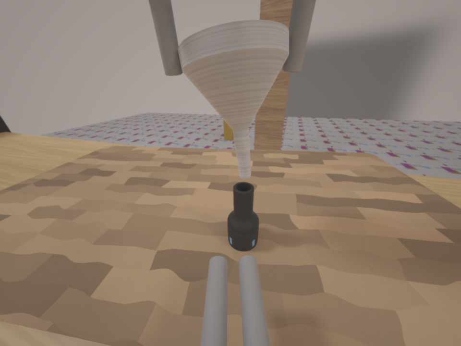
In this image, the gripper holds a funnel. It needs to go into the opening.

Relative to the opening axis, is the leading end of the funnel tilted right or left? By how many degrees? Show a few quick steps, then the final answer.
Leading end at (245, 176)
50 mm back along its center line: (238, 109)
If it were straight, that would be at (246, 109)
The difference has a component of 8.0 px left
At about 1.5 px/mm, that's 8.0 / 1.5 = 5.3 mm
Its top leans asin(5.3 / 50) = 6° that way, so its leading end points right
So: right, 6°
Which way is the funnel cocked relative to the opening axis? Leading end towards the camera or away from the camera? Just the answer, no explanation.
towards
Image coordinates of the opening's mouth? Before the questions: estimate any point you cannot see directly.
(243, 187)
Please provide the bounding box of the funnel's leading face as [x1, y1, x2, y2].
[239, 173, 250, 178]
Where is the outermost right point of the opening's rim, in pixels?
(251, 187)
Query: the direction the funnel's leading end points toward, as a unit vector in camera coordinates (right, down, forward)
[0.12, 0.92, 0.38]
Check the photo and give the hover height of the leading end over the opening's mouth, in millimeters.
11.3 mm
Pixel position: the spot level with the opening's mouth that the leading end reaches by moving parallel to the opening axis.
(245, 187)
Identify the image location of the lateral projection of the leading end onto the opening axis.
(243, 175)
